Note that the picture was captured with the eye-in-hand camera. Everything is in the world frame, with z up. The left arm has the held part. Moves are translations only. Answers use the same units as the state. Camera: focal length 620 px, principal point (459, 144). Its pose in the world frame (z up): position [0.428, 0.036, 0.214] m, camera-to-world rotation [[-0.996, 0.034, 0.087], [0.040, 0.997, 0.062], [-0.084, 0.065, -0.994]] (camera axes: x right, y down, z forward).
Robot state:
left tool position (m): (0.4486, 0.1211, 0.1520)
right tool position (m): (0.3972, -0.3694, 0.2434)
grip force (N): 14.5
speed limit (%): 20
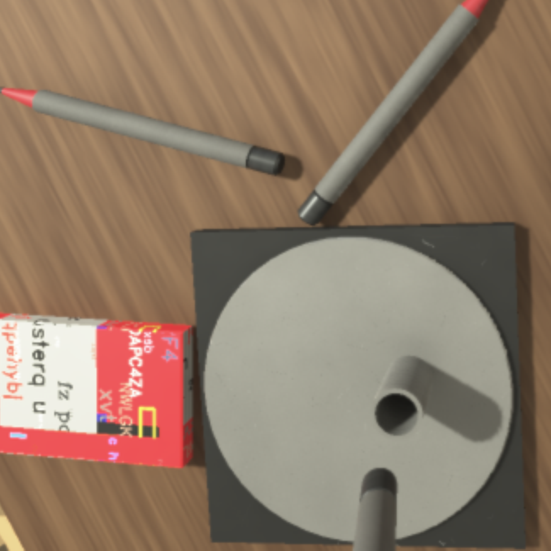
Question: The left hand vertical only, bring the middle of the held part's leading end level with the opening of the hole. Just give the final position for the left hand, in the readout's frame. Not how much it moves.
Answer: (0.4486, 0.1211, 0.1127)
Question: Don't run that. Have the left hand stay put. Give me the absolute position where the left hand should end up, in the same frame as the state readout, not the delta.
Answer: (0.4486, 0.1211, 0.1520)
